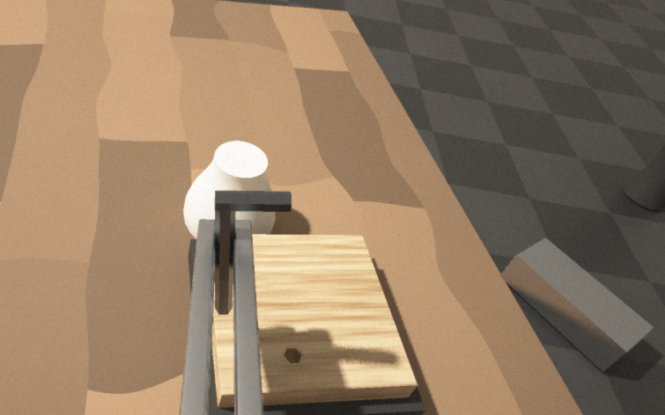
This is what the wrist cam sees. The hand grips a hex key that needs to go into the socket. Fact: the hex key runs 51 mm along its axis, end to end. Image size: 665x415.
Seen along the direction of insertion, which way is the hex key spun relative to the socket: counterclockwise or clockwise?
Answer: It's spun clockwise.

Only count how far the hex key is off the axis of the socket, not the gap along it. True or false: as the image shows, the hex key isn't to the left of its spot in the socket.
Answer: False

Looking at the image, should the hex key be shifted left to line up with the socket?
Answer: No

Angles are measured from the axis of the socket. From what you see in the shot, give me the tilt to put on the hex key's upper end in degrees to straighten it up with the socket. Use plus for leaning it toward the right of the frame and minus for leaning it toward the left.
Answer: 7.4°

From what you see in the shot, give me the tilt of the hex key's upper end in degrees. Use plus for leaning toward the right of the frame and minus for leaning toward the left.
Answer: -7.4°
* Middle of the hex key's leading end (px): x=223, y=308
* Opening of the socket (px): x=293, y=354
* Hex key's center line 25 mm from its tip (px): x=224, y=258
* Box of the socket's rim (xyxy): [284, 347, 301, 362]
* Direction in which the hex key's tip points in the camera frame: [-0.03, 0.76, 0.64]
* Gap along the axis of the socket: 10.2 mm
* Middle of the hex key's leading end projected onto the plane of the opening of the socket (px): x=219, y=326
